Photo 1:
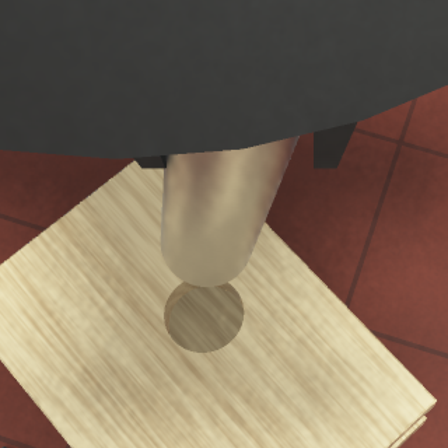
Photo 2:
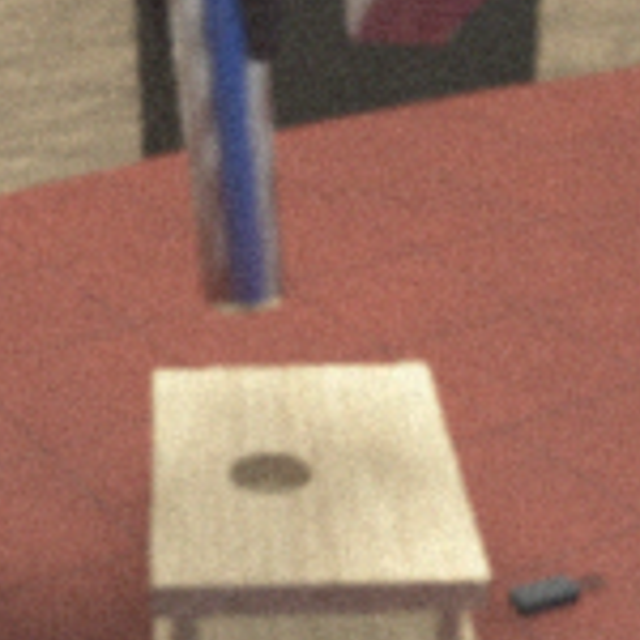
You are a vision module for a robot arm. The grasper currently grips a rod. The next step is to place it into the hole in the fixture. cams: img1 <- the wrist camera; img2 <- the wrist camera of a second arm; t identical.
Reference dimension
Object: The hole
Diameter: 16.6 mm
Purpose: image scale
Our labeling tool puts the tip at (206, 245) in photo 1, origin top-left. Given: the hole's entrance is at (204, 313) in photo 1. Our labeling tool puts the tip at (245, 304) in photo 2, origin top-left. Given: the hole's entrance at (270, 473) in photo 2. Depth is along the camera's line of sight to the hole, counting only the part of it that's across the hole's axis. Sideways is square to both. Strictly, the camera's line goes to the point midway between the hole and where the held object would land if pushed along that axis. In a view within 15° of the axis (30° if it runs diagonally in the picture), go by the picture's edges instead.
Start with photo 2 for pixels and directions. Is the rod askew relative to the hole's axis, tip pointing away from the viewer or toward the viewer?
toward
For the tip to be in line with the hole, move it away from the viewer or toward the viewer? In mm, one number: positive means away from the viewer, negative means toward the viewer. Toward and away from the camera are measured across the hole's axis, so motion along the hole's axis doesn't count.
-1.3
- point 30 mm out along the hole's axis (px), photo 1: (185, 265)
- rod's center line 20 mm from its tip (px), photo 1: (213, 210)
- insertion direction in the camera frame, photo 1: [0.01, 0.36, 0.93]
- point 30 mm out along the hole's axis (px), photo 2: (269, 333)
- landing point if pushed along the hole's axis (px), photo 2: (247, 469)
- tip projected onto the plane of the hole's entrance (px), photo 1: (224, 305)
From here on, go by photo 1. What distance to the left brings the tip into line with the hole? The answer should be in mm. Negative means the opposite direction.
4.6
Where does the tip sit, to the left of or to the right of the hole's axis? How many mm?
right, 4.6 mm
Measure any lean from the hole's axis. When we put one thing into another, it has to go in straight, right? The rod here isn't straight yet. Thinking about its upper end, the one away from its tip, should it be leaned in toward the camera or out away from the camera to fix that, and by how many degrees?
Out away from the camera, 8 degrees.
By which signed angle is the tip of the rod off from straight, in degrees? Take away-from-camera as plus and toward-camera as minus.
+8°
